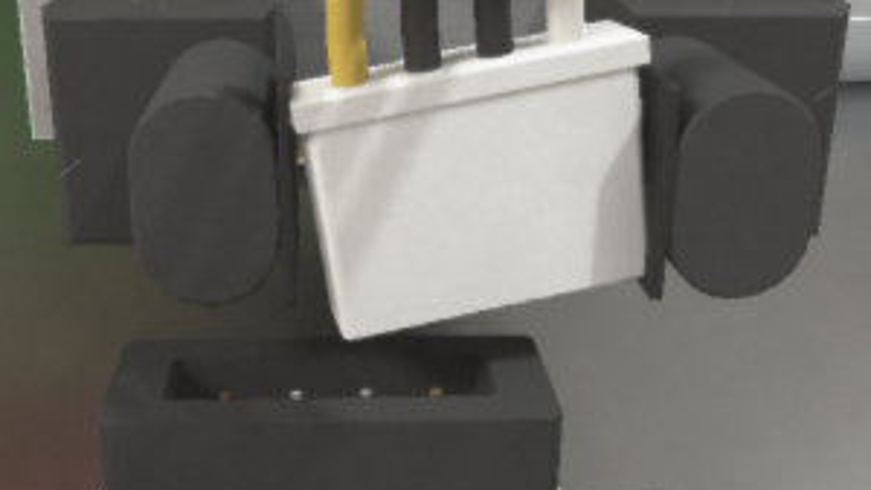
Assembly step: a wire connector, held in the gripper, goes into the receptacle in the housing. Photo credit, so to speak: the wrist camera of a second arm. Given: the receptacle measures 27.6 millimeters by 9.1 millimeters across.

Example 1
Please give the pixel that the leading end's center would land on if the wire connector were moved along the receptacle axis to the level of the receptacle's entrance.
(486, 353)
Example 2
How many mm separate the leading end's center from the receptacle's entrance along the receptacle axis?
6 mm
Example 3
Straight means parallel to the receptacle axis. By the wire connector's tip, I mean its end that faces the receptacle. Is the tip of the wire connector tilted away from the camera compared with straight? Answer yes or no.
yes
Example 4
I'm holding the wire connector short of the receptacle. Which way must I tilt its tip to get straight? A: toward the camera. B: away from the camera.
A
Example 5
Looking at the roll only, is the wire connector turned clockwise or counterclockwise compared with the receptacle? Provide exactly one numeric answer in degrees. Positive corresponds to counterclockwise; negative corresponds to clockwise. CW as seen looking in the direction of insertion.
9
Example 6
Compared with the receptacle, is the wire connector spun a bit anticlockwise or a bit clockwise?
anticlockwise
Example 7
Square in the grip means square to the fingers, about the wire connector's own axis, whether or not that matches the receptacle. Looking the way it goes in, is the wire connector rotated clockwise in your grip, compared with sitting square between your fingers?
No
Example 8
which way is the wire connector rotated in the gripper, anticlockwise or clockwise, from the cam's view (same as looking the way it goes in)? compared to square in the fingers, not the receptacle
anticlockwise
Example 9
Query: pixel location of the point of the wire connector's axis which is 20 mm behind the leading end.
(459, 63)
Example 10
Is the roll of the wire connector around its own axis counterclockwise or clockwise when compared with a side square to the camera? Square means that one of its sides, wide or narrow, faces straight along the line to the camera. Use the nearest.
counterclockwise
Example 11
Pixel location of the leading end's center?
(488, 292)
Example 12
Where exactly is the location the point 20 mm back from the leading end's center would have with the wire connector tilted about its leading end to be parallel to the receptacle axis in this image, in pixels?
(497, 58)
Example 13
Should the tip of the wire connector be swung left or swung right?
It should be swung left.
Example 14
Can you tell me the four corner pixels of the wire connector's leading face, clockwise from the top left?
(330, 308), (619, 245), (654, 275), (345, 343)
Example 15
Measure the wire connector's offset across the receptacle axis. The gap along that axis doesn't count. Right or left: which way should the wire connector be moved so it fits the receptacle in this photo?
left
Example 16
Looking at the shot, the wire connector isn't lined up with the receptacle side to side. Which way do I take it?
Left
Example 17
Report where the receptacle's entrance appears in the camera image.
(330, 376)
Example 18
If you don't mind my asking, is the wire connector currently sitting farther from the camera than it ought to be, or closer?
farther
